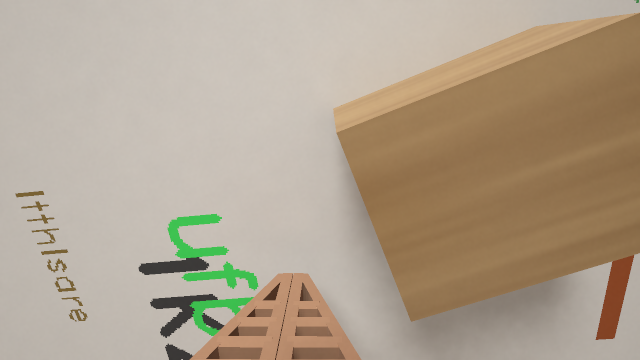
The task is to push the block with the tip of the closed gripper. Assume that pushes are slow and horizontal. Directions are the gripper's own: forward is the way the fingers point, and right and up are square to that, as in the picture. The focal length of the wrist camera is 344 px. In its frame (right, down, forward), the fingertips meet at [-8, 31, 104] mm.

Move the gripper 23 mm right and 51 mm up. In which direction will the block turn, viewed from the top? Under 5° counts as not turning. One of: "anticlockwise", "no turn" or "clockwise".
clockwise
